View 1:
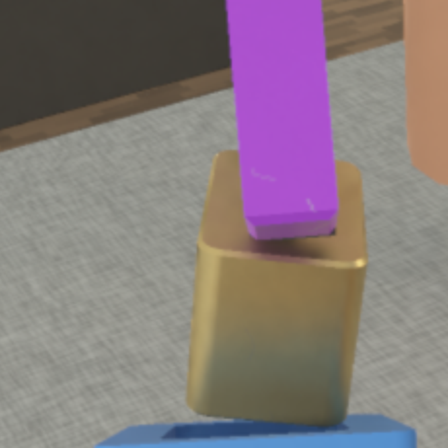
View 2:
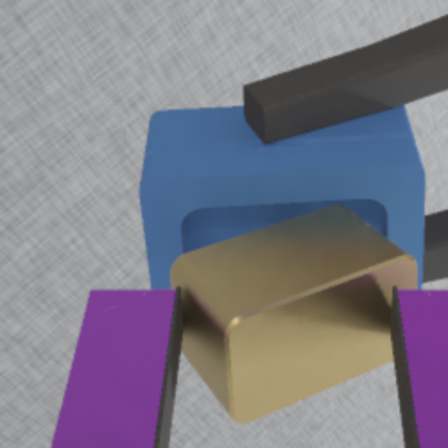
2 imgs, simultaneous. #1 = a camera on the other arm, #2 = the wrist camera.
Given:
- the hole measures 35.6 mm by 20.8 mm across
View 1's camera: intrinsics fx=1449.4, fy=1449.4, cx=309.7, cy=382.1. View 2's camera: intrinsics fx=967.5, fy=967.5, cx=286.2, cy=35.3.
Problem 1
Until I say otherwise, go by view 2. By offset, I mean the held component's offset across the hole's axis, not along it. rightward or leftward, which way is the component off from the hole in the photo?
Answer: leftward

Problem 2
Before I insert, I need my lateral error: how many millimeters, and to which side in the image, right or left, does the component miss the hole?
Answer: 3.9 mm, left

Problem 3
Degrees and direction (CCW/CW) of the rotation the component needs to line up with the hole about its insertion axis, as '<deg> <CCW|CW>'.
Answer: 2 CCW

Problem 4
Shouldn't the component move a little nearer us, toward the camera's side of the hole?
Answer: No

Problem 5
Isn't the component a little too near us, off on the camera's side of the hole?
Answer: Yes

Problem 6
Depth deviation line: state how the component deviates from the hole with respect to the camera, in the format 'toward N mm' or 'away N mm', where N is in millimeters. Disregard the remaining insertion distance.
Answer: toward 2.1 mm

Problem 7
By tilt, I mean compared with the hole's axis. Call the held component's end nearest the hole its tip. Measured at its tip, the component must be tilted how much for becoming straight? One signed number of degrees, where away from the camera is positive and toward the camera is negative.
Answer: -8°

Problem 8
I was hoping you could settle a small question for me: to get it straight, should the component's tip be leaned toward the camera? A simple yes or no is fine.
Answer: Yes

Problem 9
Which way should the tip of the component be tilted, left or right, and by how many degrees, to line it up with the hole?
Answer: Right, 27 degrees

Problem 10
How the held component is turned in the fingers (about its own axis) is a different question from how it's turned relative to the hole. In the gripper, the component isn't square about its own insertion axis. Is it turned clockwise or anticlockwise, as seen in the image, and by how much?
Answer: anticlockwise, 3°

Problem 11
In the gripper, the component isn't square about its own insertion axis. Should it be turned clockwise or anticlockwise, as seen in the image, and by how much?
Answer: clockwise, 3°

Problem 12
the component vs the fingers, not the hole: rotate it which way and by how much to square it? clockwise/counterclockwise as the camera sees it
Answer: clockwise, 3°
